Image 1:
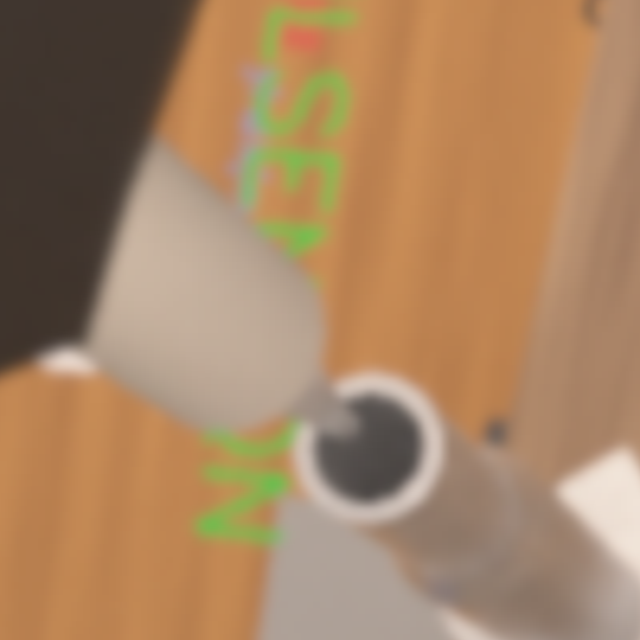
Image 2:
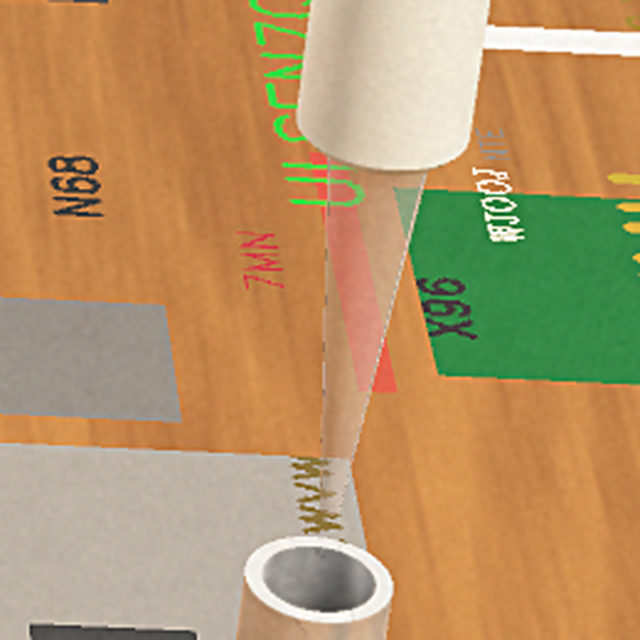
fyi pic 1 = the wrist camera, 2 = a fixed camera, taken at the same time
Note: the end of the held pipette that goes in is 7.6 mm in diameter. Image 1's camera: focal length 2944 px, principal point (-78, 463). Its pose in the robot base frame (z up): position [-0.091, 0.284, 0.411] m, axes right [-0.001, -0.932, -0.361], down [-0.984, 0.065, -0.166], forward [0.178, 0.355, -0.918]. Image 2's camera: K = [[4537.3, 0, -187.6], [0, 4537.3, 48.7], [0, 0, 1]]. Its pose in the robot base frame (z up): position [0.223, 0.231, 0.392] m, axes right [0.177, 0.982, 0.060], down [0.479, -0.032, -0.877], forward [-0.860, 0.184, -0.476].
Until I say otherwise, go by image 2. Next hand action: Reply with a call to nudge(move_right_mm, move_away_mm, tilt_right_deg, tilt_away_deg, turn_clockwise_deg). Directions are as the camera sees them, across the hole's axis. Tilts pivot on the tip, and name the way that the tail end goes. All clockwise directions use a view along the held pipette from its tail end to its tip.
nudge(-0.1, 0.4, 0, 0, 0)
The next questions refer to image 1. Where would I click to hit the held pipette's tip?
(348, 427)
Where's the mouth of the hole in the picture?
(368, 448)
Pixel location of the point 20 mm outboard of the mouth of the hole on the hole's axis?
(304, 399)
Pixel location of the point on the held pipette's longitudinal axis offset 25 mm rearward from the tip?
(261, 361)
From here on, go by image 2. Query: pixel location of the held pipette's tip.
(329, 509)
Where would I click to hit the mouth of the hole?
(318, 579)
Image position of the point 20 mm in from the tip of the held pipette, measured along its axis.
(360, 283)
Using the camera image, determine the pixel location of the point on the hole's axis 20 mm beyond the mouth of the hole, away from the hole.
(349, 358)
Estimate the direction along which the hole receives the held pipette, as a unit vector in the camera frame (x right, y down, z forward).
[-0.06, 0.88, 0.48]
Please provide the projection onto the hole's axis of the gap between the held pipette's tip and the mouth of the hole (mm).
6.7
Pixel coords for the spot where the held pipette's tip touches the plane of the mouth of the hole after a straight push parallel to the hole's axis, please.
(319, 582)
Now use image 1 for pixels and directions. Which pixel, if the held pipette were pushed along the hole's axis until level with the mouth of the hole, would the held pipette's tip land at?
(368, 443)
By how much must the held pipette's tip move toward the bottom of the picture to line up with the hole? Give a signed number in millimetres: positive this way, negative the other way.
0.4
